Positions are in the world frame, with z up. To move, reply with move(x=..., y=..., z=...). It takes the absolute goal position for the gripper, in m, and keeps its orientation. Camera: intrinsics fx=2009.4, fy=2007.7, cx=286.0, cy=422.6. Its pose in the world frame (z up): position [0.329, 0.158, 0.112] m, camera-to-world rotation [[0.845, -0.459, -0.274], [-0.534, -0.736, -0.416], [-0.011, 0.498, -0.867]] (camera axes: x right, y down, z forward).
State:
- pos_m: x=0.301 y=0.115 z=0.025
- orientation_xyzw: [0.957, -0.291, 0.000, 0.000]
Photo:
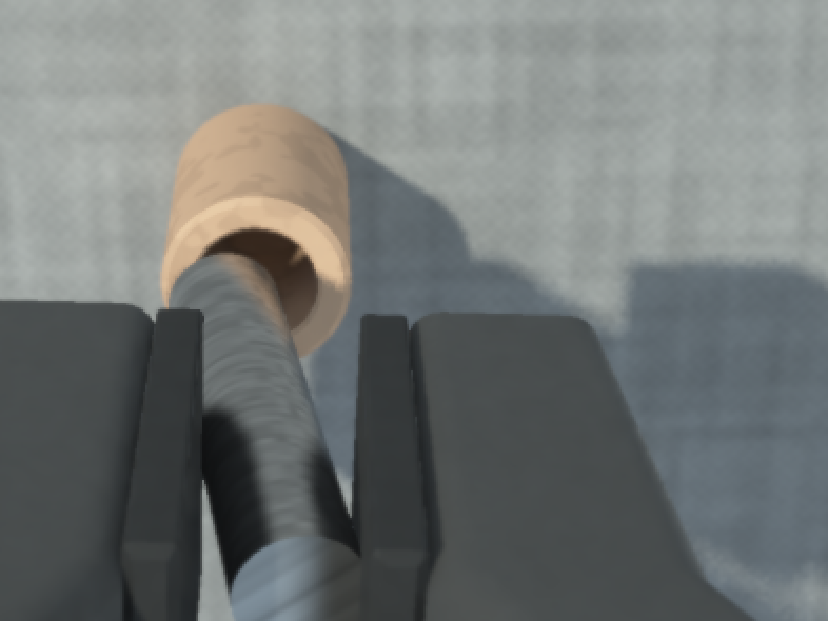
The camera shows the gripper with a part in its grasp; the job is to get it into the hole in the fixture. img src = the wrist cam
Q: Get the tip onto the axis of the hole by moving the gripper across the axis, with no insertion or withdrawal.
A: move(x=0.302, y=0.114, z=0.025)

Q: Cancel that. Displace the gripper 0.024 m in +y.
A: move(x=0.301, y=0.139, z=0.025)
